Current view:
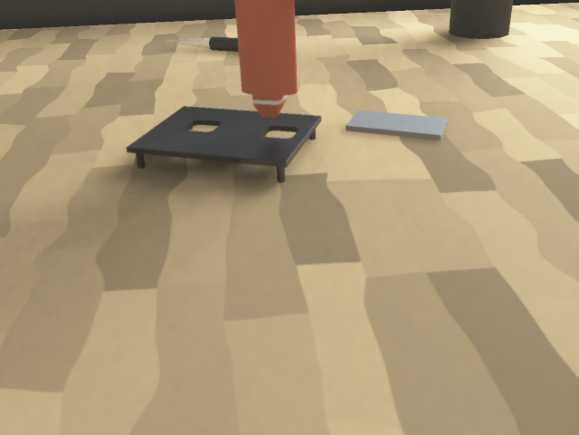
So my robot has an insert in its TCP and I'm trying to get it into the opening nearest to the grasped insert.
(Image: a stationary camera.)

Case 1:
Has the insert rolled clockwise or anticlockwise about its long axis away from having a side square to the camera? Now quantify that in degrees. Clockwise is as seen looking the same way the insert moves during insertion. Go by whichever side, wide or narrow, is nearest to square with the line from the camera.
18° clockwise
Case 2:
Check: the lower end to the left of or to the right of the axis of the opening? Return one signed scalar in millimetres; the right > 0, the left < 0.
-5.8
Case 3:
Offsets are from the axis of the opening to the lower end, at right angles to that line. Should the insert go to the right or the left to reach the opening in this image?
The right
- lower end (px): (270, 114)
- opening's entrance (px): (280, 131)
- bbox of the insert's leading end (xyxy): [260, 112, 280, 117]
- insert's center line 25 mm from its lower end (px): (268, 76)
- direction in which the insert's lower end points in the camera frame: [0.04, 0.88, 0.47]
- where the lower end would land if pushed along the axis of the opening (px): (271, 131)
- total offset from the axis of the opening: 5.9 mm
